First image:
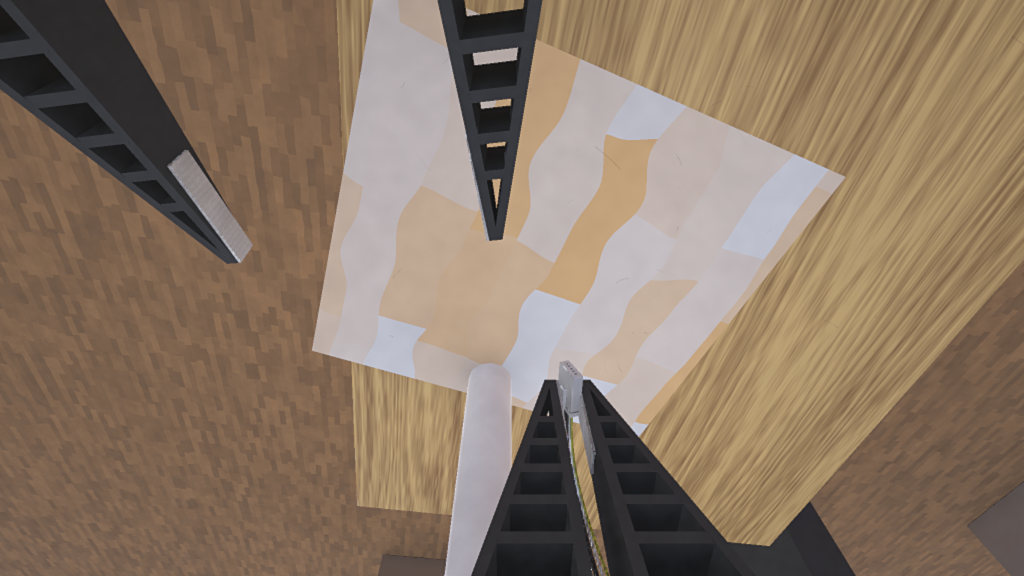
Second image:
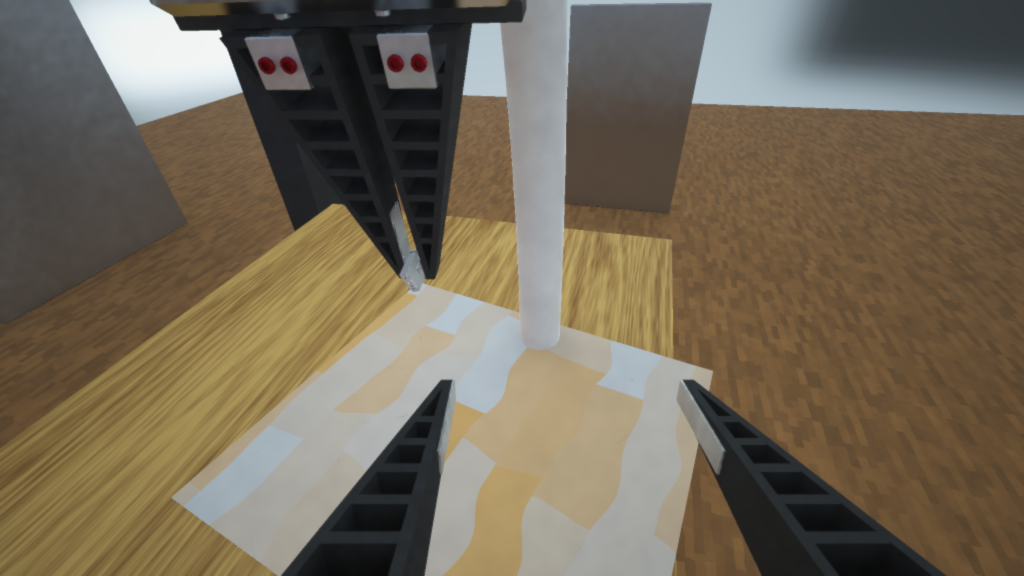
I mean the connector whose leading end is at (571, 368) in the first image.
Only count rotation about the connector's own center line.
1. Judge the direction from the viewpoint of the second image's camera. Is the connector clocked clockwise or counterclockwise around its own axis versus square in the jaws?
Counterclockwise
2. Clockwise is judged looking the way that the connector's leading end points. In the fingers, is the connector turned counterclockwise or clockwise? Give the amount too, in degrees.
20° clockwise
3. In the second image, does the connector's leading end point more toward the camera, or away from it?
Toward
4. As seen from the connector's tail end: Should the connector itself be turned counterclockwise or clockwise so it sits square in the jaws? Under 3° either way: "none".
Counterclockwise
